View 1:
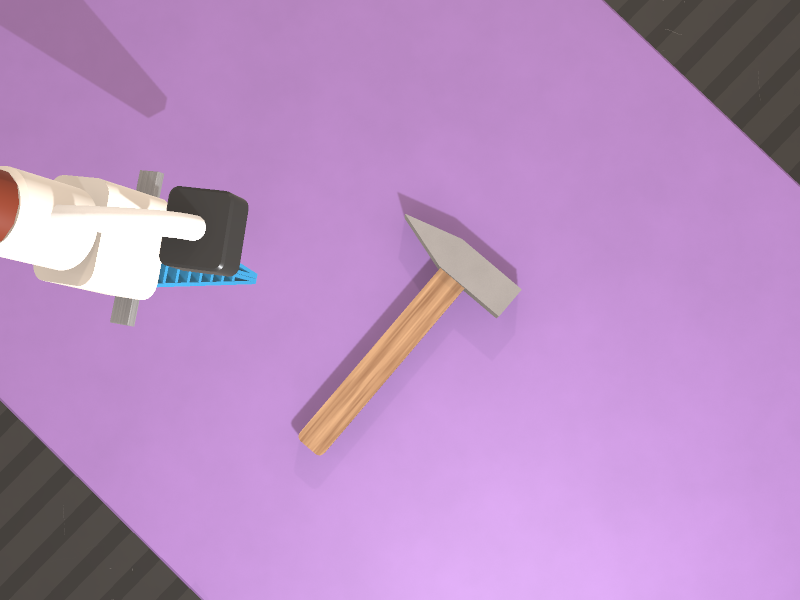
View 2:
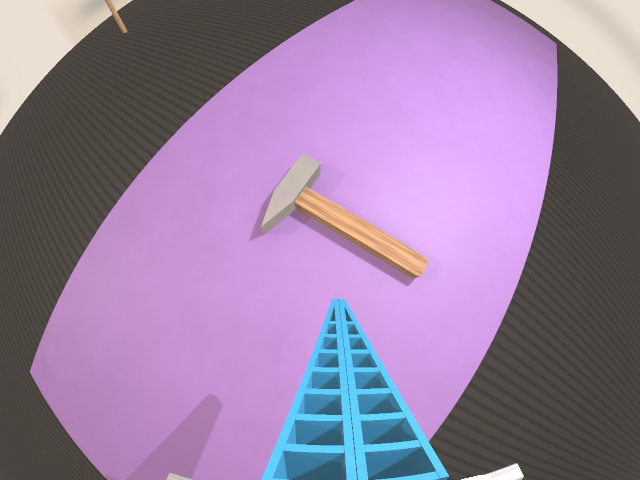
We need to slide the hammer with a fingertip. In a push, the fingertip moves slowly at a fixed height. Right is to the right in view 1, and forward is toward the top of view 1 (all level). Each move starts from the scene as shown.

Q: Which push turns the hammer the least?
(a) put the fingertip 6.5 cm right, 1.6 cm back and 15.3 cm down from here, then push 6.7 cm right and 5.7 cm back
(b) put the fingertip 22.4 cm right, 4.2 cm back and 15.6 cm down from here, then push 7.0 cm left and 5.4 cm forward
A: (b)

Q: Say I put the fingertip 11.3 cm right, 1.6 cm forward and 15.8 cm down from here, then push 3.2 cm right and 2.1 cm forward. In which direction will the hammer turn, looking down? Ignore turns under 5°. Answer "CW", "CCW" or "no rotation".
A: CW

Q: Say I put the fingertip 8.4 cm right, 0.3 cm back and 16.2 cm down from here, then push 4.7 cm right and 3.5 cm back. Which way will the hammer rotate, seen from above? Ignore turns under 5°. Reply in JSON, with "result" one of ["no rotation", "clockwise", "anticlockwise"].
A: {"result": "anticlockwise"}

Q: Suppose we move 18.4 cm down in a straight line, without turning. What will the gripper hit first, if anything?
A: The table

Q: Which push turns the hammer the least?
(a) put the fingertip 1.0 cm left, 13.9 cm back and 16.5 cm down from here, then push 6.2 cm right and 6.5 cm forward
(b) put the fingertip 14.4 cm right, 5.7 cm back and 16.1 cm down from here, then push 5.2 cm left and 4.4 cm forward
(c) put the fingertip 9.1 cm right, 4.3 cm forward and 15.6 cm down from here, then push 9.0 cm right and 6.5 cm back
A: (a)

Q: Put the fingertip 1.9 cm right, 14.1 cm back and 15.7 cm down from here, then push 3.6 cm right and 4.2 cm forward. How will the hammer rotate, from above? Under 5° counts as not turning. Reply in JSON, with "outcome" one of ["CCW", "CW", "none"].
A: {"outcome": "none"}

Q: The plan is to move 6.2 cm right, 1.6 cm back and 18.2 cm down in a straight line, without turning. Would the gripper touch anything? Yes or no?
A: Yes
